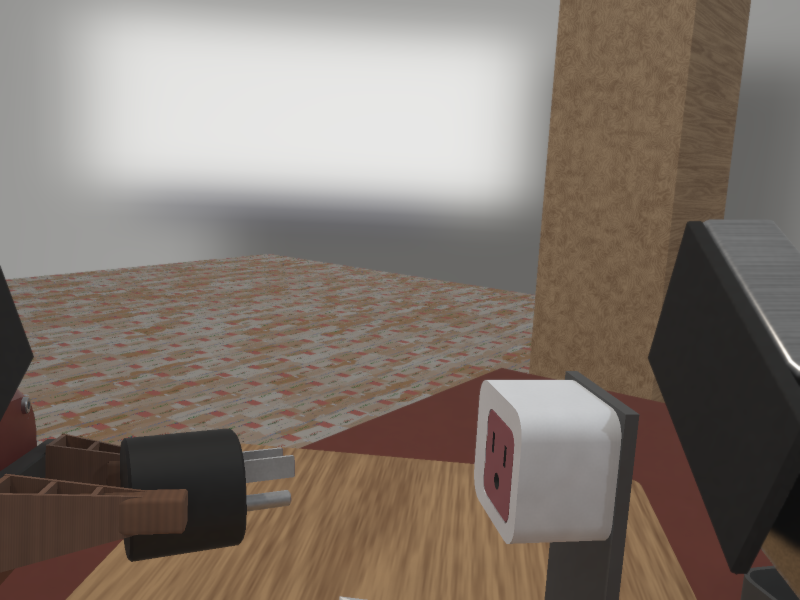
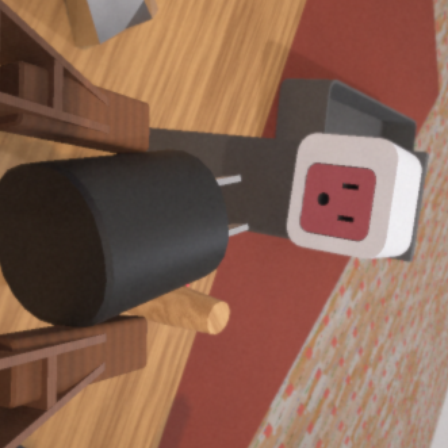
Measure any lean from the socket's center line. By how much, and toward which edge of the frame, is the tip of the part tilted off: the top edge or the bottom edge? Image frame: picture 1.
6° toward the top edge
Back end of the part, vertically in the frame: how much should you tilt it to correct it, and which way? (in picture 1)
6°, up
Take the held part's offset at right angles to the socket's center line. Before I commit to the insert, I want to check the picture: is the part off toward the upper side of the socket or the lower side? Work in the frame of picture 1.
It's off toward the lower side in the picture.
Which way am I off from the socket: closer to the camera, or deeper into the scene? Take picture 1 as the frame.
Closer to the camera.
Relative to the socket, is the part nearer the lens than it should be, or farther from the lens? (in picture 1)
Nearer
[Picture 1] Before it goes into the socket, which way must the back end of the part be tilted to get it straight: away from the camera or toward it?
The back end must be tilted 13° away from the camera.
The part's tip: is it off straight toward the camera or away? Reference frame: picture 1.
Away, by 13°.
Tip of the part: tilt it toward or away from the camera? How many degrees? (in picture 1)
Toward, 13°
